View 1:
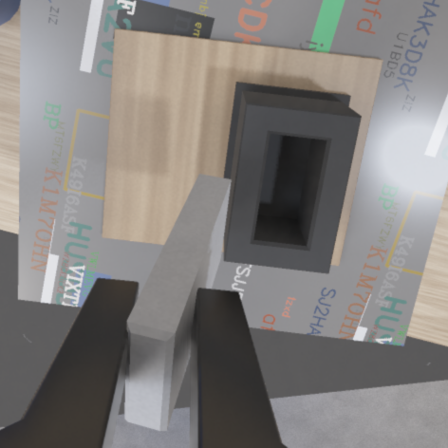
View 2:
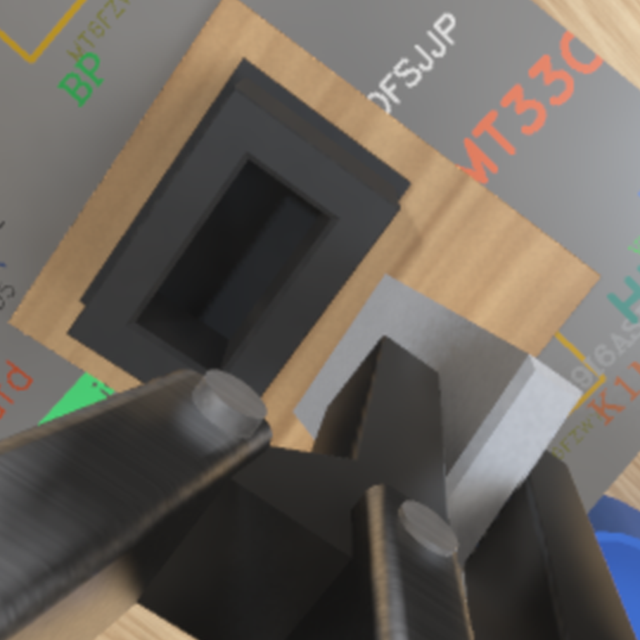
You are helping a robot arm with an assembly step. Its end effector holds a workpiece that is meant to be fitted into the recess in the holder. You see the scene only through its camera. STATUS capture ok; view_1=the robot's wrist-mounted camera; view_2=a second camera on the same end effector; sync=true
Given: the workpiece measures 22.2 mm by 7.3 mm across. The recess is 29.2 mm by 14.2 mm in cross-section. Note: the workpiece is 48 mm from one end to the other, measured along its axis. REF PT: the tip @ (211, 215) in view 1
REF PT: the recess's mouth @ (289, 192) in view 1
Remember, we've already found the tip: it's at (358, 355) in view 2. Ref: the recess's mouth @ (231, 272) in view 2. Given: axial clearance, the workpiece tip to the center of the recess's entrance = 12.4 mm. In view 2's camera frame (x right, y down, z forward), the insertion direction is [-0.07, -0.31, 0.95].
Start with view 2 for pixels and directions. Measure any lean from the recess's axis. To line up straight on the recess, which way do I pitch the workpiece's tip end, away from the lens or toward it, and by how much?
Toward the lens, 6°
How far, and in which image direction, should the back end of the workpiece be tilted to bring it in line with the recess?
14° to the left
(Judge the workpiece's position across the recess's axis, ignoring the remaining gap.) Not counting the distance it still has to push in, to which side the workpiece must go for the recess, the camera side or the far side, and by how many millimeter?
To the camera side, 5.5 mm.
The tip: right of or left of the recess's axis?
right
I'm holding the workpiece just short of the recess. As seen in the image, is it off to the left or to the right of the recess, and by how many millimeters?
To the right, 19.1 mm
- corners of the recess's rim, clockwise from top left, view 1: (270, 134), (327, 141), (307, 247), (253, 241)
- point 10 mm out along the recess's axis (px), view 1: (295, 207)
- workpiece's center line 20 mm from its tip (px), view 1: (190, 269)
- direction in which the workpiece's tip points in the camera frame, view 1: [0.23, -0.45, 0.86]
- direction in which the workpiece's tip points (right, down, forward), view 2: [-0.32, -0.24, 0.92]
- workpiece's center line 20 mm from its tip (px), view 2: (404, 394)
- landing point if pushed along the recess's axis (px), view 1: (212, 197)
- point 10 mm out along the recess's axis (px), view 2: (224, 289)
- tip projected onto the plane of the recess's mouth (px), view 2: (357, 329)
